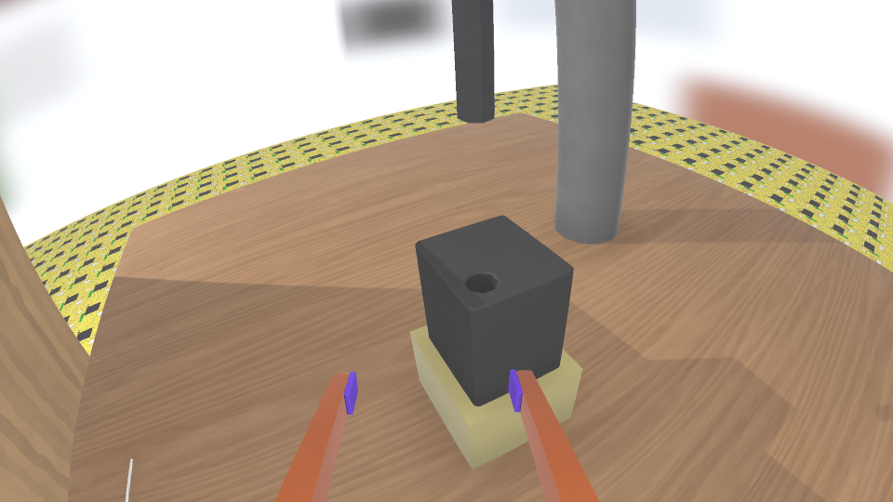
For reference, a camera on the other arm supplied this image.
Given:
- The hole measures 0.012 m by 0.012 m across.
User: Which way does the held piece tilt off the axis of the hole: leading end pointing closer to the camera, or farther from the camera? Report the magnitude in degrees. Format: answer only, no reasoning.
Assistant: 5° farther

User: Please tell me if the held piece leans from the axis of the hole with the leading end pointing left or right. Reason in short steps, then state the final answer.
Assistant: Leading end at [476, 117]
30 mm back along its center line: [473, 23]
If it were straight, that would be at [469, 23]
The difference has a component of 3.5 px right
At about 3.45 px/mm, that's 3.5 / 3.45 = 1.0 mm
Its rear end leans asin(1.0 / 30) = 2° that way, so its leading end points left
Answer: left
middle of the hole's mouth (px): [481, 281]
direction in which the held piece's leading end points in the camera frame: [0.05, 0.79, 0.62]
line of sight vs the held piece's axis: 71°
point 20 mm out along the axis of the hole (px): [480, 237]
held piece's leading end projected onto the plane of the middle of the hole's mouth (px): [483, 281]
